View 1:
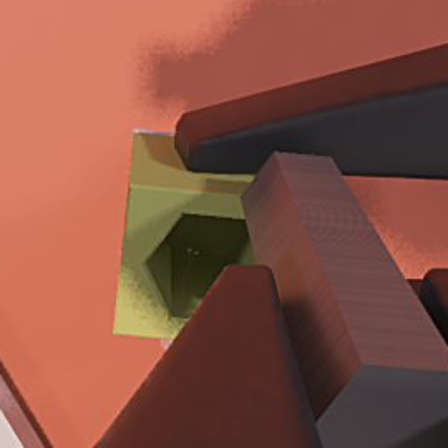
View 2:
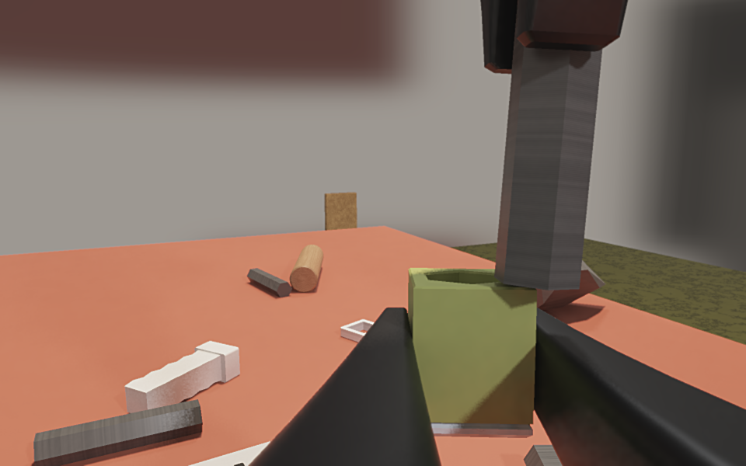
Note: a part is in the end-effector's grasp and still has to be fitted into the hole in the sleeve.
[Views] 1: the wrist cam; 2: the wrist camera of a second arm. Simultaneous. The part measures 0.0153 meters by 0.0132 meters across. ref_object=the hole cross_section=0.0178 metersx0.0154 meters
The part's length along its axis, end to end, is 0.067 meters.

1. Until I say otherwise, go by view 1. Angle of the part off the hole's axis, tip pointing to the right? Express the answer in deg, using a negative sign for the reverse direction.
-1
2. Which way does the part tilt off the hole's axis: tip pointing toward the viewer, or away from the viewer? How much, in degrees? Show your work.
If it were straight, the part would be seen about 21° from end-on
It's seen about 18° from end-on
Its rear end leans 21 - 18 = 3° toward the viewer, so its tip points away from the viewer
Answer: away, 3°
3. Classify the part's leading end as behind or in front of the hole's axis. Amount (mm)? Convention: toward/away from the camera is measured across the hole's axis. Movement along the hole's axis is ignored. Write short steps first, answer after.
View 1: tip at [296, 202], hole at [210, 270]
View 2: tip at [534, 282], hole at [465, 276]
Let g be the gap along the axis, d the offset away from view 1's camera, and s the offset to the right in view 1
s ≈ 13.3 mm
In view 1 it looks -7.8 mm out along the axis: 0.4 g + 0.91 d - 0.1 s = -7.8
In view 2 it looks -0.7 mm out along the axis: 0.99 g - 0.07 d - 0.13 s = -0.7
Solving: g = 0.5 mm, d = -7.3 mm
Answer: in front, 7.3 mm
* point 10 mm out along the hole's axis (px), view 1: [213, 301]
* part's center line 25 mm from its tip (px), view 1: [323, 265]
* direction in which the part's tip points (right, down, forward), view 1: [0.00, -0.18, 0.98]
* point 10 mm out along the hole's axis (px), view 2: [466, 227]
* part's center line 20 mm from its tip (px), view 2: [544, 172]
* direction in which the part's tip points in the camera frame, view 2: [-0.07, 1.00, 0.07]
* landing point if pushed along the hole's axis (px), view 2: [534, 285]
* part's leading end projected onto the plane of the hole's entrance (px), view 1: [296, 200]
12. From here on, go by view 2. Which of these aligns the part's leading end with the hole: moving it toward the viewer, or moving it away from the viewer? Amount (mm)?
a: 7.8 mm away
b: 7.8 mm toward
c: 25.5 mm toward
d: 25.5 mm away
a
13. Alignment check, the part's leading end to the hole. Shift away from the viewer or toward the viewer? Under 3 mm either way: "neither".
away
